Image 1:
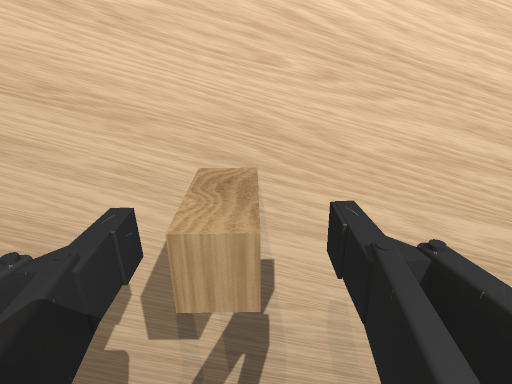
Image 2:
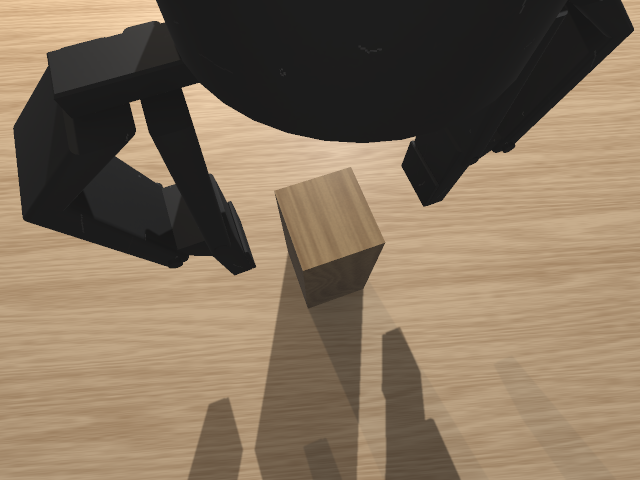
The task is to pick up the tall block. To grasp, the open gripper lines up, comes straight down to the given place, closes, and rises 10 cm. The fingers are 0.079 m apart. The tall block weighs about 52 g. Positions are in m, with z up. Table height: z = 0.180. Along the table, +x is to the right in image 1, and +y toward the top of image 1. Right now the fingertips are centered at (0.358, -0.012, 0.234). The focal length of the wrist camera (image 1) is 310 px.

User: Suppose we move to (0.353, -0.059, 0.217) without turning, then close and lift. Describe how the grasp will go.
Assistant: The fingers miss it, and close on air.

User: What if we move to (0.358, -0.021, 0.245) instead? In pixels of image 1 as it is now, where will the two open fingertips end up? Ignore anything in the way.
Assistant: (132, 266) and (332, 260)

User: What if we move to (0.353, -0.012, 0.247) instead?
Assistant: (114, 249) and (322, 243)

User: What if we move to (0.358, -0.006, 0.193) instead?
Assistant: (163, 184) and (311, 179)

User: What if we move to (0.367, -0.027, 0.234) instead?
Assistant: (165, 262) and (346, 256)

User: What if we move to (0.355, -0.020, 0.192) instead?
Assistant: (161, 207) and (304, 203)

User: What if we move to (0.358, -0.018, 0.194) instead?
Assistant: (165, 205) and (310, 201)
